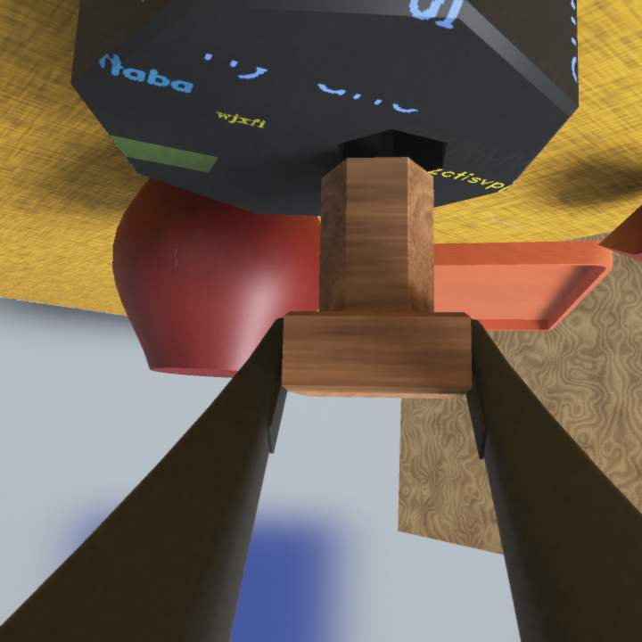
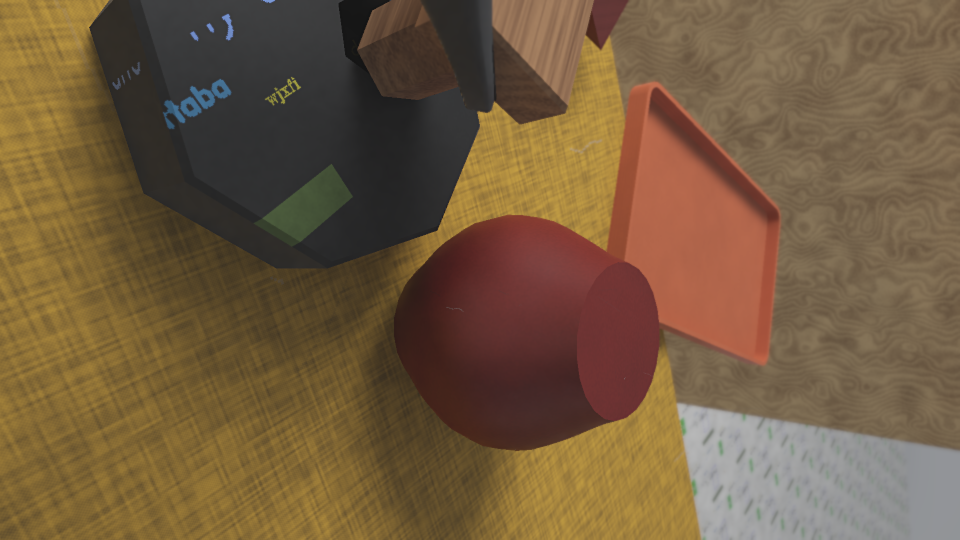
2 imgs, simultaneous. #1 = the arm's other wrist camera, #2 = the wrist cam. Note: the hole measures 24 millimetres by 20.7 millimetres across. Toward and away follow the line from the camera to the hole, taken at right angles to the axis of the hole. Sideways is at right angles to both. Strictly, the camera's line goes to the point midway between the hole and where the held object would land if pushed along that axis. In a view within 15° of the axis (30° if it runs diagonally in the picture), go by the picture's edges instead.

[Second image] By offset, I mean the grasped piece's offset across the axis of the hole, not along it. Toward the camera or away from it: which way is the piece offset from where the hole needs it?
Away
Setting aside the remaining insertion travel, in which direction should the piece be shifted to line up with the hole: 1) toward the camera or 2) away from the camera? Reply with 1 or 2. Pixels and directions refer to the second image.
1
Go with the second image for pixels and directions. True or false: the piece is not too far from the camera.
False
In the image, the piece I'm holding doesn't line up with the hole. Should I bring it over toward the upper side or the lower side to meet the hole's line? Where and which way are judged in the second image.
upper
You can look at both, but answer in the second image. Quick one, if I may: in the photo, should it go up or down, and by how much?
Up, 6.2 mm
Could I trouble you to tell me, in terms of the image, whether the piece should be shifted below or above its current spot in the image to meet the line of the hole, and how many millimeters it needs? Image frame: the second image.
Above, 6.2 mm
